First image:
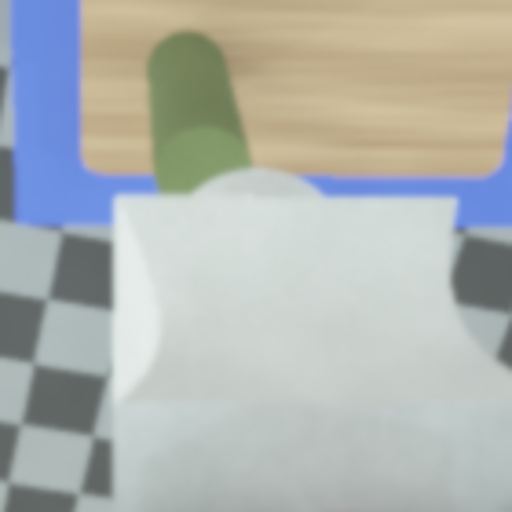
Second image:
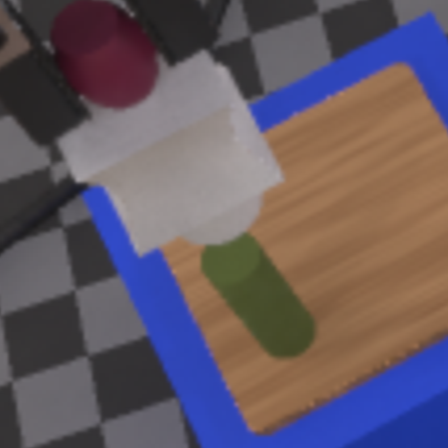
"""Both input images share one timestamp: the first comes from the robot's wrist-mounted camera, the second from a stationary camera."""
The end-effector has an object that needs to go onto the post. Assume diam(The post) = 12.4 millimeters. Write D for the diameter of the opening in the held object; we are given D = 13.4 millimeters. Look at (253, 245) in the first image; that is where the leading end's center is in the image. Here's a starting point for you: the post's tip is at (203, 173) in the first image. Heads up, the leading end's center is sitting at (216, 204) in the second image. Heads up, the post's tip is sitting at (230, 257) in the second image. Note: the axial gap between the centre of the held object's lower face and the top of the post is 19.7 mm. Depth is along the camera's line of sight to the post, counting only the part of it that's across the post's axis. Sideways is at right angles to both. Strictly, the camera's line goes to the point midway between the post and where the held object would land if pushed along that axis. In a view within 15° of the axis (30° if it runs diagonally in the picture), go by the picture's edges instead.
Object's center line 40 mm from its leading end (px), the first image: (310, 489)
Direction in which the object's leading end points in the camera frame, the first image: [-0.02, -0.41, 0.91]
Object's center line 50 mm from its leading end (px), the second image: (124, 79)
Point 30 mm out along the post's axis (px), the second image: (180, 191)
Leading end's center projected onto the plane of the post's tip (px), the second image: (247, 246)
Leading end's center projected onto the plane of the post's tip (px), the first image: (236, 171)

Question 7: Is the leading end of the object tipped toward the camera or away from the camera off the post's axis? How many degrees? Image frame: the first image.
0°

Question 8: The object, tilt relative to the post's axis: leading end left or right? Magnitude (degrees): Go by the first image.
0°
